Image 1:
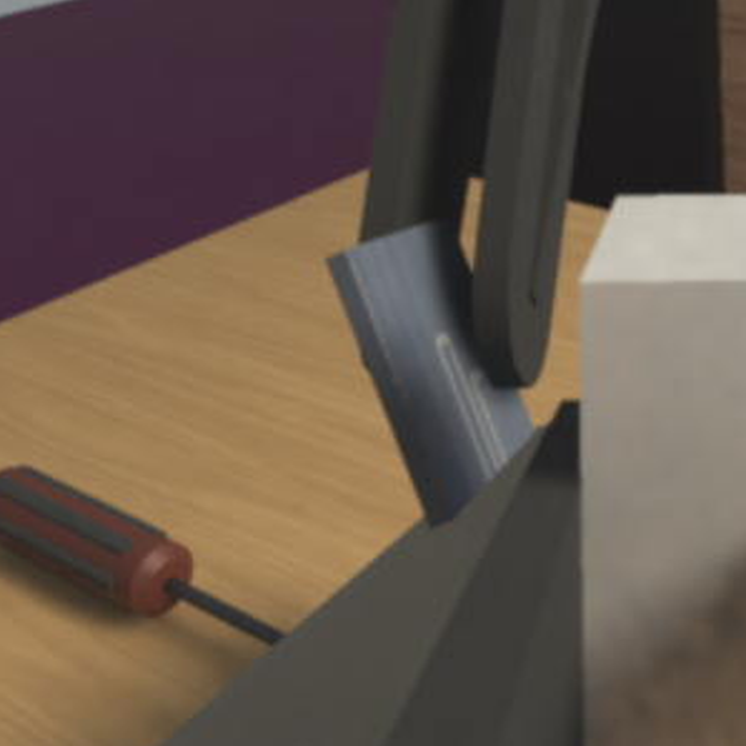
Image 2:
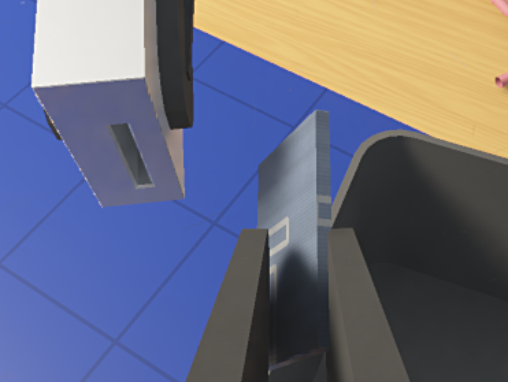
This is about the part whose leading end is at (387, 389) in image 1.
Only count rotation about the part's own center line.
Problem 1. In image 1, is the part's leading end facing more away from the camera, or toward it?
toward
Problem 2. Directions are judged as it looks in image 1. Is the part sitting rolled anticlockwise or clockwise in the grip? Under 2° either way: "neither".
anticlockwise
